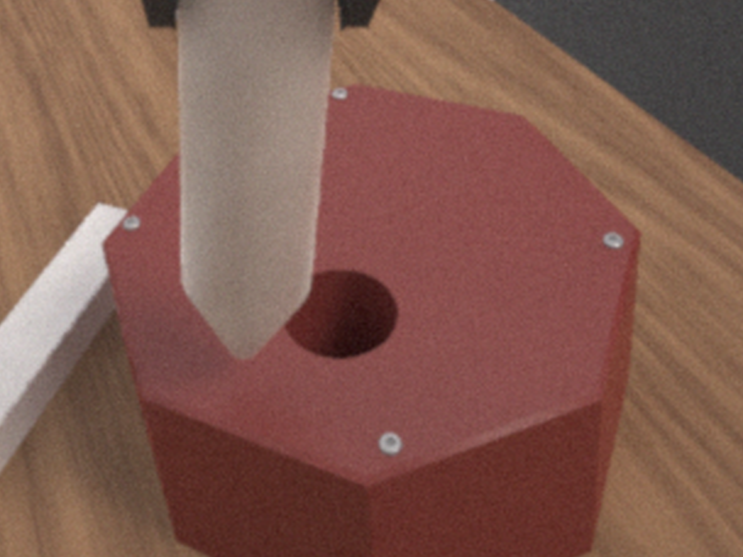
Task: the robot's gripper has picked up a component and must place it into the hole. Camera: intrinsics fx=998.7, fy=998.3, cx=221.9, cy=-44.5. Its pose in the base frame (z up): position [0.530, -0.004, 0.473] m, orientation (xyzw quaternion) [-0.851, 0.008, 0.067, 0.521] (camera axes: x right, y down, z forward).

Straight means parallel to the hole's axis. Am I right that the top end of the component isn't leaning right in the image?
No
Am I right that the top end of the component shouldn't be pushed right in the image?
Yes
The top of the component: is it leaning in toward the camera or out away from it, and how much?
In toward the camera, 6 degrees
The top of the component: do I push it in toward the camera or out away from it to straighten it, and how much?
Out away from the camera, 6 degrees
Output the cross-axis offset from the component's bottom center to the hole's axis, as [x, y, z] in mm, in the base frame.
[21.0, 17.9, 0.0]
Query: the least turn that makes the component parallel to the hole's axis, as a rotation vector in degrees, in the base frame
[-5, -8, 0]
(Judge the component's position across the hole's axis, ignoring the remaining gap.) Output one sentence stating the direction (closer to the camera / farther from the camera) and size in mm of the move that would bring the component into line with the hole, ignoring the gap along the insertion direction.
Move it 15.9 mm farther from the camera.
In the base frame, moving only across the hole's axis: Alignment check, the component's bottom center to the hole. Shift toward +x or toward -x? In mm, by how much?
+x, 21.0 mm
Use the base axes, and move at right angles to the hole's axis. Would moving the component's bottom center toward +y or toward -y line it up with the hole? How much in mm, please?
+y, 17.9 mm
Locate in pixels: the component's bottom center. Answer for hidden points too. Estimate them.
(243, 346)
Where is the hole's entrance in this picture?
(339, 311)
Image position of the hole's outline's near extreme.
(348, 358)
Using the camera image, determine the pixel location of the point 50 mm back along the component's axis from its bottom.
(249, 181)
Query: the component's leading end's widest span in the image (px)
30 px
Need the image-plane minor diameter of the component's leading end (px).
26 px
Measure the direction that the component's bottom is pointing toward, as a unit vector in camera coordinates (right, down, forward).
[-0.01, 0.84, 0.54]
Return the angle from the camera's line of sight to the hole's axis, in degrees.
43 degrees
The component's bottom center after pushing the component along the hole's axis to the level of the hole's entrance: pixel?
(248, 378)
